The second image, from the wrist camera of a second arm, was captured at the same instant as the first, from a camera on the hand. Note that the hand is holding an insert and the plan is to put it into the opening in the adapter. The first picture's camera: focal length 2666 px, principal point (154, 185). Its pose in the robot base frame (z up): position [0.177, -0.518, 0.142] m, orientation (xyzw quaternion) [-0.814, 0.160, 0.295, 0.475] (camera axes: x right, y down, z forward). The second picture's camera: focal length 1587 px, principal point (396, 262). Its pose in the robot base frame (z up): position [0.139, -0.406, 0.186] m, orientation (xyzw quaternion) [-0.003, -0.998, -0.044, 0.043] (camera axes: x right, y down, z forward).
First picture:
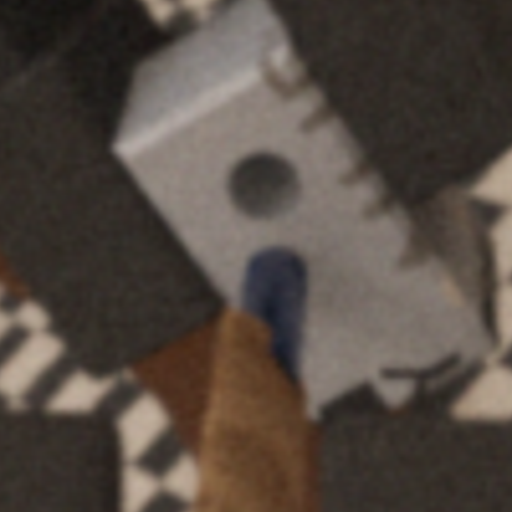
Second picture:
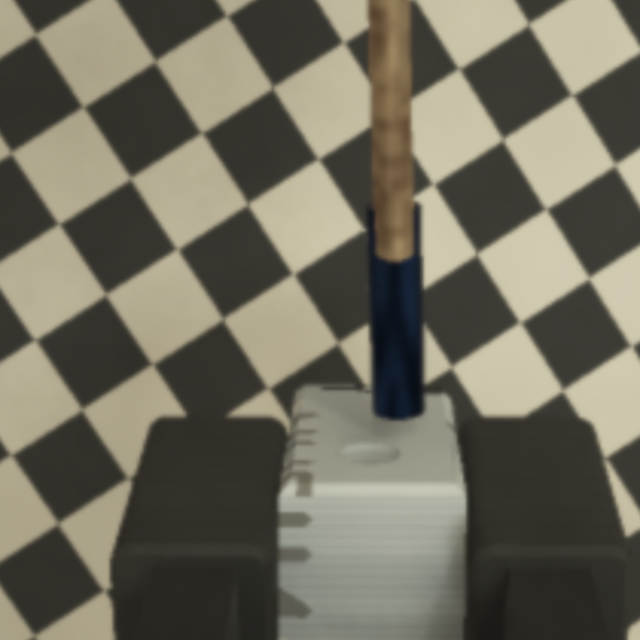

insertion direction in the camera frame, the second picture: [-0.01, 0.98, 0.21]
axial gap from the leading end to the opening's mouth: 2 mm
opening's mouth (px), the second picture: (369, 453)
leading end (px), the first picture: (276, 275)
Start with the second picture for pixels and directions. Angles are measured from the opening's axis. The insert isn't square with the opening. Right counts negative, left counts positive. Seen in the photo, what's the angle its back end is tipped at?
2°
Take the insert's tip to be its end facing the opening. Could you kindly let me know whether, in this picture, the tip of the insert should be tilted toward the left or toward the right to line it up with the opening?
The tip should be tilted toward the left.
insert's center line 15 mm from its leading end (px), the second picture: (393, 204)
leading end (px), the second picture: (398, 411)
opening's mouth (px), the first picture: (264, 186)
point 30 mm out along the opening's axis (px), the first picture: (226, 441)
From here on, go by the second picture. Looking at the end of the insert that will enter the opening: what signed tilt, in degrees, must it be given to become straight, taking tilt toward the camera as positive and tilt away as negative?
2°
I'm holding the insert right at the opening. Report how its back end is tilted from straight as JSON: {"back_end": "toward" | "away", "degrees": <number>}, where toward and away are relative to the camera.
{"back_end": "toward", "degrees": 2}
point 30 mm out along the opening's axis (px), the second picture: (371, 10)
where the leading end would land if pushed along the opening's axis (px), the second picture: (398, 432)
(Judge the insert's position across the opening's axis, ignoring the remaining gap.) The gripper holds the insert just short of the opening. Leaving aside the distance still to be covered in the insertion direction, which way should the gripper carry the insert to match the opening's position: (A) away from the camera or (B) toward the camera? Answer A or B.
B
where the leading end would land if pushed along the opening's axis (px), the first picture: (278, 264)
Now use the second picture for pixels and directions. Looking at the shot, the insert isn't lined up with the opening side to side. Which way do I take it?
Left
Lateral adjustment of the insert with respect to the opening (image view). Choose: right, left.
Left
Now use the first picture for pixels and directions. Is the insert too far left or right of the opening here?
right
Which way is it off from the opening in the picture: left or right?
Right
